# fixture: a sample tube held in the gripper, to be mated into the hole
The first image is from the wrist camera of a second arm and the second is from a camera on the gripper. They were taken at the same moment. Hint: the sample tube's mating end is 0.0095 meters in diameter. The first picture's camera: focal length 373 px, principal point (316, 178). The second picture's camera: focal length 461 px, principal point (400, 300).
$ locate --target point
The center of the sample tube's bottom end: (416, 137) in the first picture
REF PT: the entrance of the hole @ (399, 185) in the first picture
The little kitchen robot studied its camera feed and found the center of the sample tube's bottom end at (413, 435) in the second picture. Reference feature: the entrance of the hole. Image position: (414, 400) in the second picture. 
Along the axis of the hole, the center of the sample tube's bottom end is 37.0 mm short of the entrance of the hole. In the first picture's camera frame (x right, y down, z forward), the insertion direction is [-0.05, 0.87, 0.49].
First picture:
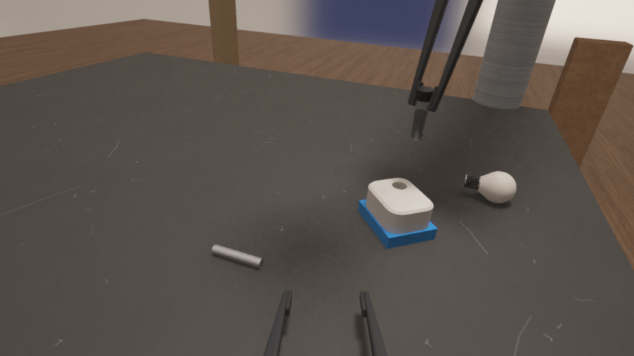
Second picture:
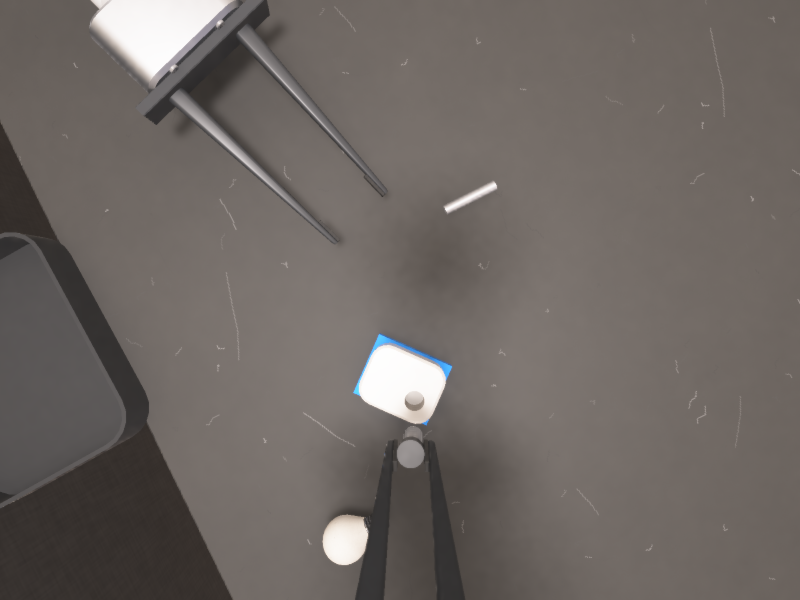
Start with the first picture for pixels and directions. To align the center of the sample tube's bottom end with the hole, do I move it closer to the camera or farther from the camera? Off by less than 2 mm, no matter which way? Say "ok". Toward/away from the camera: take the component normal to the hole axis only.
closer
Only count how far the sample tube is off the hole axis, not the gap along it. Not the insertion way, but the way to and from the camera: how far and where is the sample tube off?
7.5 mm too far from the camera
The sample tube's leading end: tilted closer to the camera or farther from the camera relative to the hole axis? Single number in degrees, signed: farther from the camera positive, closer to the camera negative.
5
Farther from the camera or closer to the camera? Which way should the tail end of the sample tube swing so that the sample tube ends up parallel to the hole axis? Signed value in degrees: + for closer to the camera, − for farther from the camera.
-5
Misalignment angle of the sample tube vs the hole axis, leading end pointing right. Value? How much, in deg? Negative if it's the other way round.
1
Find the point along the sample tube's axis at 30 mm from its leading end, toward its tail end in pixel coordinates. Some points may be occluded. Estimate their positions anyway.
(423, 98)
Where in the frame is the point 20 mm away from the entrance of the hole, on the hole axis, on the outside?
(403, 162)
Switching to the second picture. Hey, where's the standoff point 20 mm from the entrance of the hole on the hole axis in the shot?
(414, 408)
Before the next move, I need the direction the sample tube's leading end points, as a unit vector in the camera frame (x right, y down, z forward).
[0.06, 0.09, 0.99]
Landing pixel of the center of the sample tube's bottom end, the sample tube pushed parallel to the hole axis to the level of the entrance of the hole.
(413, 417)
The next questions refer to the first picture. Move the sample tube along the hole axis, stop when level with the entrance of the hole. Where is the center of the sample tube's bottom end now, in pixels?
(407, 182)
